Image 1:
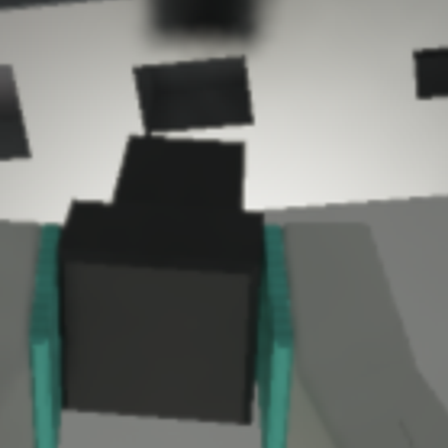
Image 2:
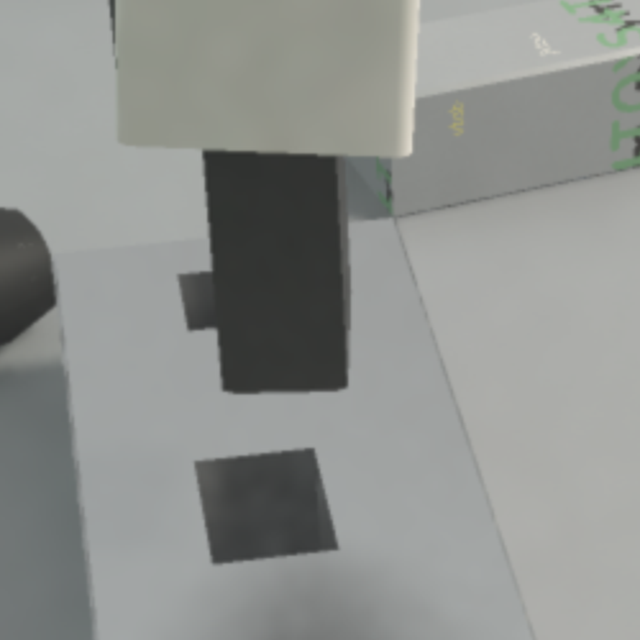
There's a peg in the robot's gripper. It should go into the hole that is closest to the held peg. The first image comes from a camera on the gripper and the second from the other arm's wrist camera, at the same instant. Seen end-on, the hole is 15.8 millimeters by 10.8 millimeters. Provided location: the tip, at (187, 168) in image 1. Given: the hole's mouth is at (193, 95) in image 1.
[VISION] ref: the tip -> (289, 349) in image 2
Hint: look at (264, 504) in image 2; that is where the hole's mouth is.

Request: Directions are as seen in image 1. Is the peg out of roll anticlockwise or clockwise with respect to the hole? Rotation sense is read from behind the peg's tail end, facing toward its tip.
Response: Clockwise
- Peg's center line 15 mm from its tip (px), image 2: (278, 191)
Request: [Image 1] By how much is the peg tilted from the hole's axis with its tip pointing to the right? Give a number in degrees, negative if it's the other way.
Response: 0
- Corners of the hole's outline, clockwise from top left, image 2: (193, 461), (314, 447), (339, 549), (212, 565)
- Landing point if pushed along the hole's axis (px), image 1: (197, 114)
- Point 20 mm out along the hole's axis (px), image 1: (180, 166)
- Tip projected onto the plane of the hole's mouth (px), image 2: (298, 500)
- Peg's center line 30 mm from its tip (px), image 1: (163, 299)
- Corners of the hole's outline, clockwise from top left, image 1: (131, 66), (245, 55), (255, 125), (144, 135)
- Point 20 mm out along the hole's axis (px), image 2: (250, 305)
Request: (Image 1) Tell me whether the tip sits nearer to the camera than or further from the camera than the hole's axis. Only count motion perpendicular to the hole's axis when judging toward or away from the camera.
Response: Further
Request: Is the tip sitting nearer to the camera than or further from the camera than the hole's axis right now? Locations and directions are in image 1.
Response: Further
